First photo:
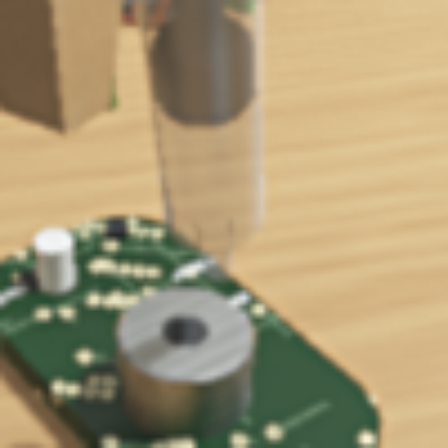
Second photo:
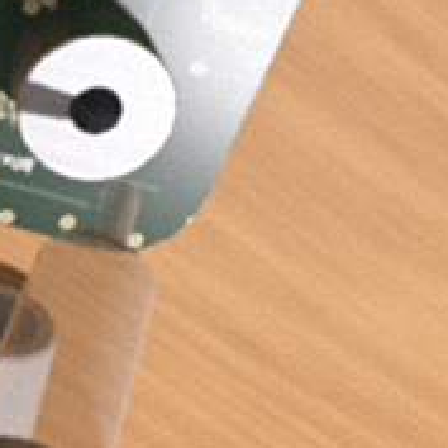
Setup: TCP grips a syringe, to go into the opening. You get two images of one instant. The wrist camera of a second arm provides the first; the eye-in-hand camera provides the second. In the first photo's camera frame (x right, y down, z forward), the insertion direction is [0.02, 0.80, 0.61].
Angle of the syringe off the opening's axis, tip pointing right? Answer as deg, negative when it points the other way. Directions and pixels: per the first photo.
+4
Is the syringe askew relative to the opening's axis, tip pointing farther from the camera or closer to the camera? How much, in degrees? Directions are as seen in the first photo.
21° farther
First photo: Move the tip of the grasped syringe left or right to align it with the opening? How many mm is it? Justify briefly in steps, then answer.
Tip at (218, 267), opening at (185, 331)
Gap along the axis ≈ 12.6 mm
Pushed straight in, it lands at (215, 338)
Its miss has a component of 30.0 px right
Scale that way ≈ 7.3 px/mm
Offset = 30.0 / 7.3 = 4.1 mm
Answer: 4.1 mm left
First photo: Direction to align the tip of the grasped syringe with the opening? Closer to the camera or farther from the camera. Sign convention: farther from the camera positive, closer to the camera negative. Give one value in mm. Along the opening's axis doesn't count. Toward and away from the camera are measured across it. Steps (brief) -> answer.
The first photo: tip at (218, 267), opening at (185, 331)
The second photo: tip at (121, 194), opening at (96, 110)
Let g be the gap along the axis, d the offset away from the first photo's camera, and s the offset to the right in the first photo
s ≈ 4.1 mm
In the first photo it looks 8.4 mm out along the axis: 0.74 g + 0.67 d - 0.01 s = 8.4
In the second photo it looks -0.2 mm across the axis (right is positive): 0.97 d + 0.25 s = -0.2
Solving: g = 12.6 mm, d = -1.3 mm
Answer: +1.3
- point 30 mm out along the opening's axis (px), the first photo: (189, 151)
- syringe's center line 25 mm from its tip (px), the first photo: (210, 161)
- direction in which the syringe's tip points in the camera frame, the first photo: [0.11, 0.52, 0.85]
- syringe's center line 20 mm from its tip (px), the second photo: (79, 320)
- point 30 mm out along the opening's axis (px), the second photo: (142, 248)
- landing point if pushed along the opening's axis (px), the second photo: (104, 142)
